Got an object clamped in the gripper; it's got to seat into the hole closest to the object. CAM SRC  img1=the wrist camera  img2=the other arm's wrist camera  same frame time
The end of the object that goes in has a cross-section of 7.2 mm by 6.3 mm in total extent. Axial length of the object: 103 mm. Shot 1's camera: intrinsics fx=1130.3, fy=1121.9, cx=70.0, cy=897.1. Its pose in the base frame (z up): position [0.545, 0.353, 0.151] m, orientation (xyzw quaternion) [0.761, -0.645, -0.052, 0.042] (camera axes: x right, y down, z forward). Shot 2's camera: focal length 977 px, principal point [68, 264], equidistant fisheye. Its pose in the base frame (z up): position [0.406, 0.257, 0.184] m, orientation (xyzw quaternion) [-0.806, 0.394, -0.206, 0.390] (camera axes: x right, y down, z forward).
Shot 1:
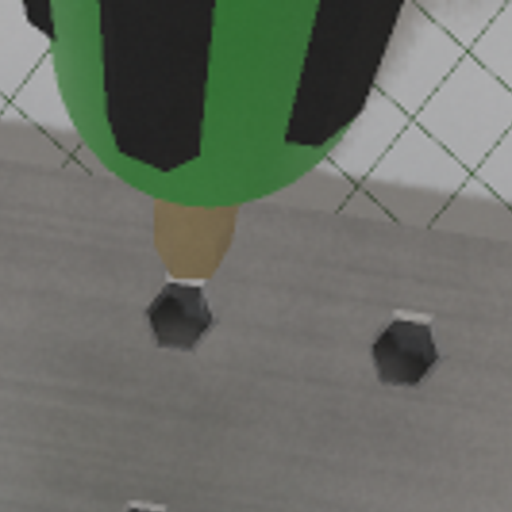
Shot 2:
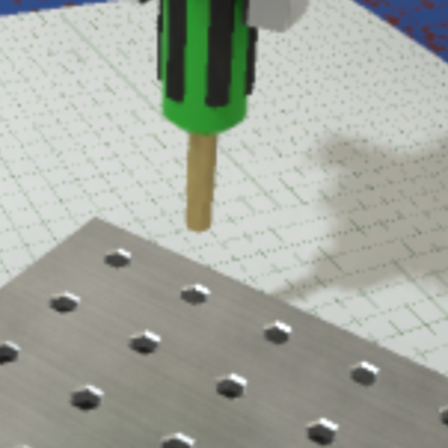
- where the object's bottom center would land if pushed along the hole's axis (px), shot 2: [188, 300]
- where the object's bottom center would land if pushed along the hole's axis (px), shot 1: [174, 341]
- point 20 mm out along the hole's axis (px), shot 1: [195, 233]
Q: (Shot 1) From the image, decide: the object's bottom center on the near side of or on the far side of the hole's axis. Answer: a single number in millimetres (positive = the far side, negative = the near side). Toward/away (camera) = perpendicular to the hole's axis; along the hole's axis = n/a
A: -3
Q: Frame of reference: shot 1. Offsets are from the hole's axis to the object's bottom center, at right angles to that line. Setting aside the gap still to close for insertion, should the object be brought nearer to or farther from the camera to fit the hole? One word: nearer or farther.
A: farther
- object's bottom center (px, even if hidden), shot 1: [192, 244]
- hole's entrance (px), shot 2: [195, 294]
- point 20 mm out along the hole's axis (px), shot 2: [202, 236]
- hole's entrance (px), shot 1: [180, 312]
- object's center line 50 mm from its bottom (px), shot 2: [206, 54]
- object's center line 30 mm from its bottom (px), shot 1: [211, 71]
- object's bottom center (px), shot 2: [198, 226]
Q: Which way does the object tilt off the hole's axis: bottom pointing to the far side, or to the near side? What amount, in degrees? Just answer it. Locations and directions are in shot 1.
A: far side, 3°
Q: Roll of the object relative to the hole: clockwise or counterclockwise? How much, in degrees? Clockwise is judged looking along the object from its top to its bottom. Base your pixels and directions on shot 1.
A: counterclockwise, 9°
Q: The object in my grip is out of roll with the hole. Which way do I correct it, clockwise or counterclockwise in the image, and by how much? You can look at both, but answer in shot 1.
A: Clockwise, by 9°.
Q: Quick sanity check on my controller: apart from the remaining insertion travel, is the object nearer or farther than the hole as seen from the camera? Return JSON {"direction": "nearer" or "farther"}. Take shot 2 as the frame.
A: {"direction": "nearer"}
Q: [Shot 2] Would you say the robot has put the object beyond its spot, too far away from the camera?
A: No
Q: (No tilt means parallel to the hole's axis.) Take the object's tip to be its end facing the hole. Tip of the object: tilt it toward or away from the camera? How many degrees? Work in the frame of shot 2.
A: Toward, 2°
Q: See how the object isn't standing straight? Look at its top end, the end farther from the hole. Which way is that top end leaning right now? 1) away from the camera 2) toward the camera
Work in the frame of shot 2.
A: 2
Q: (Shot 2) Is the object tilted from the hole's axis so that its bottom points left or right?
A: right
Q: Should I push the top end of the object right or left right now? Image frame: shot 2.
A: Right
